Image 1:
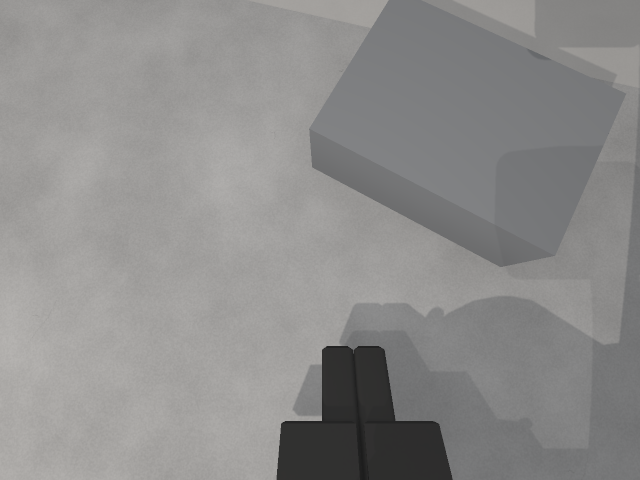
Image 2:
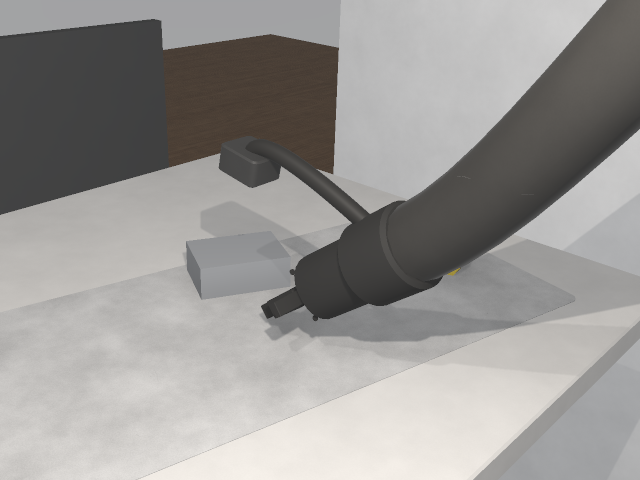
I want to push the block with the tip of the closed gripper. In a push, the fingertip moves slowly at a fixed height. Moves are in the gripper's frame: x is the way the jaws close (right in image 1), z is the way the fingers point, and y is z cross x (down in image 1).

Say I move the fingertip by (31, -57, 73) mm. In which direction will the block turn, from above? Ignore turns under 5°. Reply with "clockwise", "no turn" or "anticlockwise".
clockwise
